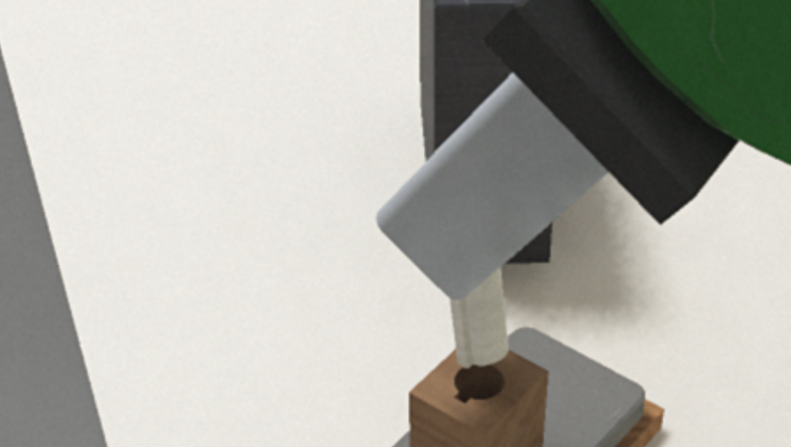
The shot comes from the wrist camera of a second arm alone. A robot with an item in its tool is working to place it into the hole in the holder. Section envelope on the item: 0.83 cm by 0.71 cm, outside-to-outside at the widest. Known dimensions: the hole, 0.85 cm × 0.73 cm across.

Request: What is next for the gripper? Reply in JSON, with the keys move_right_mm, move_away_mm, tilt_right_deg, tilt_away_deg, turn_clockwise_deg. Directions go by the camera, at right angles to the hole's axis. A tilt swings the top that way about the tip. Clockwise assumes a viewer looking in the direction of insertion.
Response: {"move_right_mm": -0.6, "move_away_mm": -2.4, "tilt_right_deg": 6, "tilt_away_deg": -6, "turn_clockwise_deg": -4}
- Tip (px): [484, 351]
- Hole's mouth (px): [479, 381]
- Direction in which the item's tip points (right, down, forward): [0.02, 0.75, 0.66]
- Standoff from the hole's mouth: 4 mm
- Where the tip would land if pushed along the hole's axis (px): [483, 369]
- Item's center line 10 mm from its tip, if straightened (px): [485, 301]
